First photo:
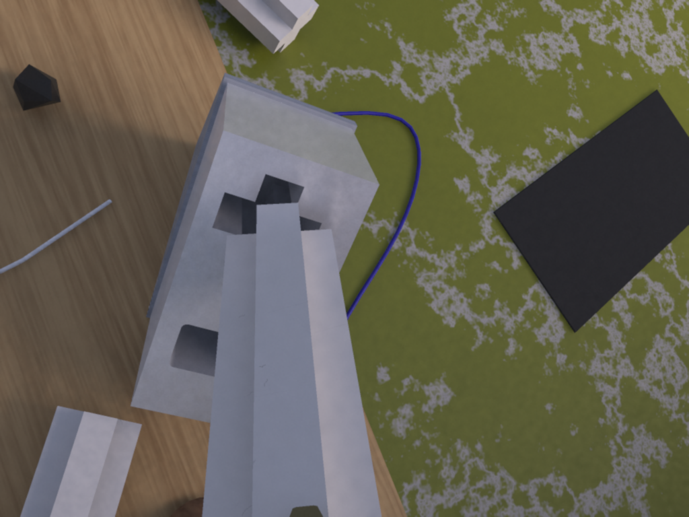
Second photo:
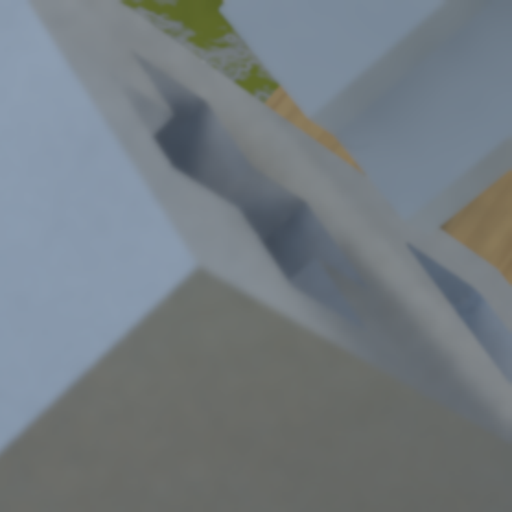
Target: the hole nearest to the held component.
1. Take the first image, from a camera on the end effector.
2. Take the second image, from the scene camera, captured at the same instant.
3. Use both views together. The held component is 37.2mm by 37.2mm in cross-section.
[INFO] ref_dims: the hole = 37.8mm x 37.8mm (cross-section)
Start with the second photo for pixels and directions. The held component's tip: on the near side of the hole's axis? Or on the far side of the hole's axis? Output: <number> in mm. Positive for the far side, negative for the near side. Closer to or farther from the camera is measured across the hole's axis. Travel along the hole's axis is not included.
6.0

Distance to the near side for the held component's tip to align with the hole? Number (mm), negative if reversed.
6.0

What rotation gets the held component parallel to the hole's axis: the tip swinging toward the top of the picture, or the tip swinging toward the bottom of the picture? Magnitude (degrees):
Down, 3°

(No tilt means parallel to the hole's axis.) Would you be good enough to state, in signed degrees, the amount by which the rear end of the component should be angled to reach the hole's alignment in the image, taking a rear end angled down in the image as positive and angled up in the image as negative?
-3°

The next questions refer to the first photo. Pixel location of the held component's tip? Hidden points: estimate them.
(280,249)

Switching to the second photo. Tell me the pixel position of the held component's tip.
(306,94)

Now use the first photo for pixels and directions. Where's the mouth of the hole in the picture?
(267,225)

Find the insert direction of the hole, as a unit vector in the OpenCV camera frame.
[-0.14, -0.47, 0.87]

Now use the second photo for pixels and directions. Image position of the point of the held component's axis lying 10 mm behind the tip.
(382,29)

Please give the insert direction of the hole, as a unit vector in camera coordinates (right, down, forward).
[-0.66, 0.64, 0.39]

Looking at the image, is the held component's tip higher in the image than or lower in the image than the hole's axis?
Higher

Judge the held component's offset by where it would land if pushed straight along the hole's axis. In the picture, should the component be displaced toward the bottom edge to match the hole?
Yes

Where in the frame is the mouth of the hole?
(245,186)

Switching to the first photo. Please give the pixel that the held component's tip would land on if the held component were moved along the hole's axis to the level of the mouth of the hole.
(279,236)

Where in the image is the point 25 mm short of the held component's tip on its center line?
(282,289)

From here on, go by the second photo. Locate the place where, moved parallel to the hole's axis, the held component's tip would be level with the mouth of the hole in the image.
(236,161)

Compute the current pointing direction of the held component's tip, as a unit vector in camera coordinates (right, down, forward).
[-0.72, 0.61, 0.33]

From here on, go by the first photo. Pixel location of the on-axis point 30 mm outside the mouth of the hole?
(270,263)

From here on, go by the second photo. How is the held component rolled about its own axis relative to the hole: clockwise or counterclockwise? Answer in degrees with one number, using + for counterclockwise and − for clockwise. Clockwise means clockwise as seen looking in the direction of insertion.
24
